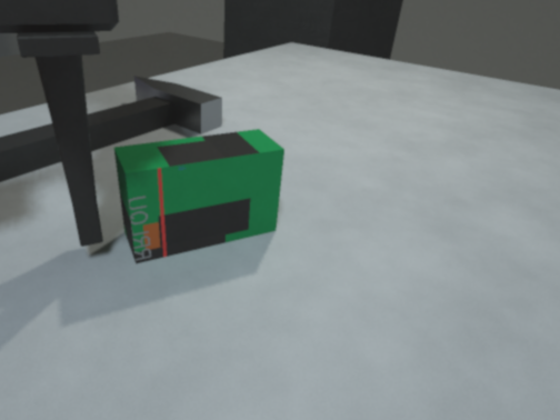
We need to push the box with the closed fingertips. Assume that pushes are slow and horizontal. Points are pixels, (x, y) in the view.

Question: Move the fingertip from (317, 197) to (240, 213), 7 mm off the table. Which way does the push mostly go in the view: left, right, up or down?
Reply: left

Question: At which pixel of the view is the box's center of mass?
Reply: (201, 192)

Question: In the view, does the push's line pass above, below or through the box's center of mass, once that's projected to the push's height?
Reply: Through it

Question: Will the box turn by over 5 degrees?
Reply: No.
